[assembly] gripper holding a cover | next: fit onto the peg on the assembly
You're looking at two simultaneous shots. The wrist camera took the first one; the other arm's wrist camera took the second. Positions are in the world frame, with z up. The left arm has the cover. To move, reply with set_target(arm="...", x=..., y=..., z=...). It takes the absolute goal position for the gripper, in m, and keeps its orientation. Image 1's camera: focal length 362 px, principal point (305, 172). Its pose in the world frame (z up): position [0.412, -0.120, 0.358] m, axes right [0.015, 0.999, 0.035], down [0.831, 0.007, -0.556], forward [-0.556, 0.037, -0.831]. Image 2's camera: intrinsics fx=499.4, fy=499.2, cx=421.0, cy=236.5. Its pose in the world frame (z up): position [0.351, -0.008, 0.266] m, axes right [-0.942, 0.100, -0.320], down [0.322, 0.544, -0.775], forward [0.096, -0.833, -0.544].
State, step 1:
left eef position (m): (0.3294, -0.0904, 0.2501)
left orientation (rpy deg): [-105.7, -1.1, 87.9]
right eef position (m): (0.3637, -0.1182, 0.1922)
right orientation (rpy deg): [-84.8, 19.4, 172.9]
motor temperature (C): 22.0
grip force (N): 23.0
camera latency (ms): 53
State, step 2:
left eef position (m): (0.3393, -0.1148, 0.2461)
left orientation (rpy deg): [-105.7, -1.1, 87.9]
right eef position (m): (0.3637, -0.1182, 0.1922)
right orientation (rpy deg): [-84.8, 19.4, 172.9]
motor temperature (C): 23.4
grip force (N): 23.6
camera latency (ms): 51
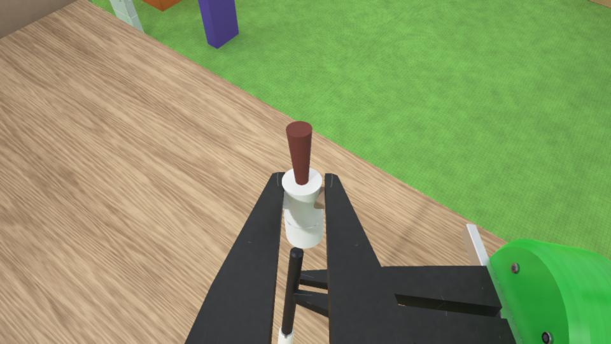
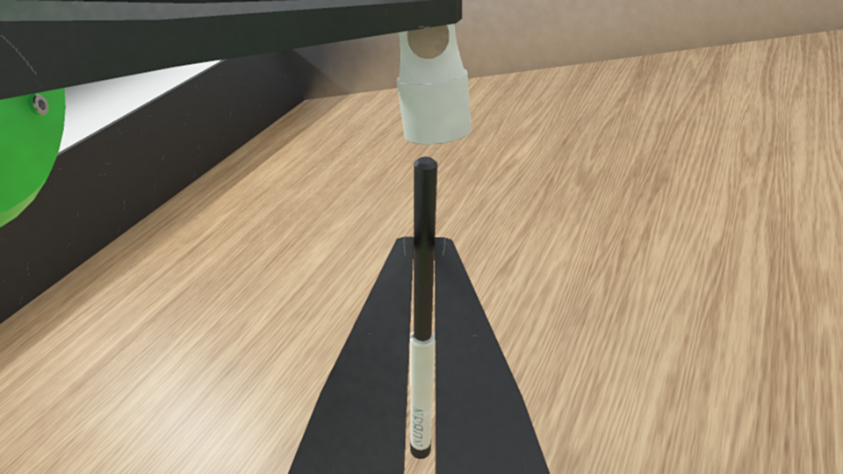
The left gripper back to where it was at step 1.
set_target(arm="left", x=0.3294, y=-0.0904, z=0.2501)
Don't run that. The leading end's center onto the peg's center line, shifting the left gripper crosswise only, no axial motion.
set_target(arm="left", x=0.3415, y=-0.1173, z=0.2470)
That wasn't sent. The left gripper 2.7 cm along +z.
set_target(arm="left", x=0.3393, y=-0.1148, z=0.2731)
